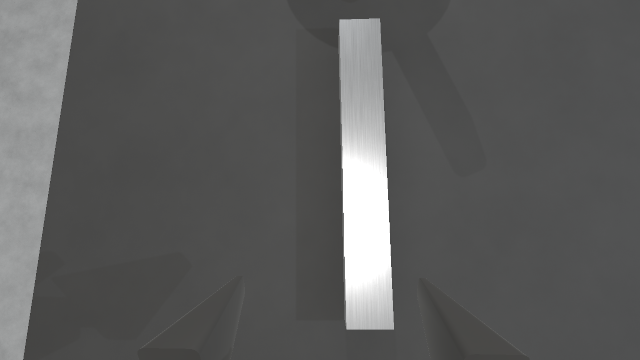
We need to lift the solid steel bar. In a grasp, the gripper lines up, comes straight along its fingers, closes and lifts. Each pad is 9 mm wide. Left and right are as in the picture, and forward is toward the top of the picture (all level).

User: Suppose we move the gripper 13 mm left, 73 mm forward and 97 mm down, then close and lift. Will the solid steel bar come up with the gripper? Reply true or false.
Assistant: false
